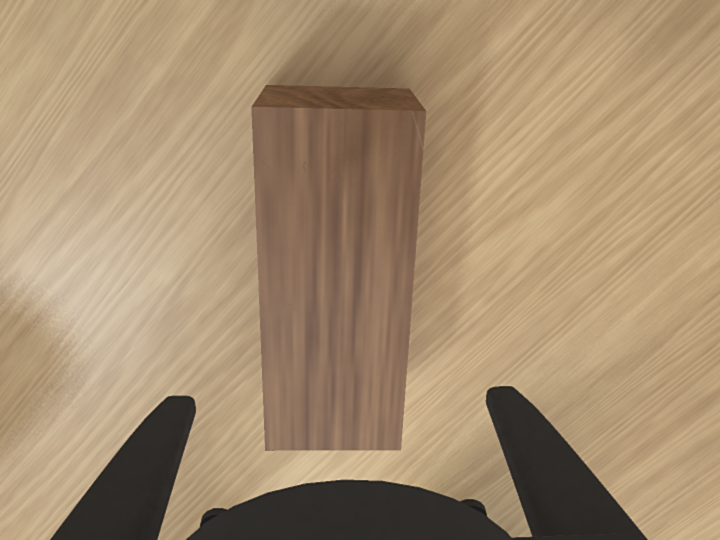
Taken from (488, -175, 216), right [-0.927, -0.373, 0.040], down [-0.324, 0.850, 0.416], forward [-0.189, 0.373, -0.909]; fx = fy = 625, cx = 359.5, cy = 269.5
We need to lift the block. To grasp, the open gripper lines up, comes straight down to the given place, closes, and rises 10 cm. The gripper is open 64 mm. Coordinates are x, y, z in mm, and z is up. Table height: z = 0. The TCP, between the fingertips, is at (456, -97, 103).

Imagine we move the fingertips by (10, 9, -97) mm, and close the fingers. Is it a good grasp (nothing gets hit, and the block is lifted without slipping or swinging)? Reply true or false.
false

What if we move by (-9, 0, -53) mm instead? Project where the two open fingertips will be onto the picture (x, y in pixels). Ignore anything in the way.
(260, 305) and (473, 300)

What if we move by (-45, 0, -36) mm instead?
(374, 372) and (596, 366)
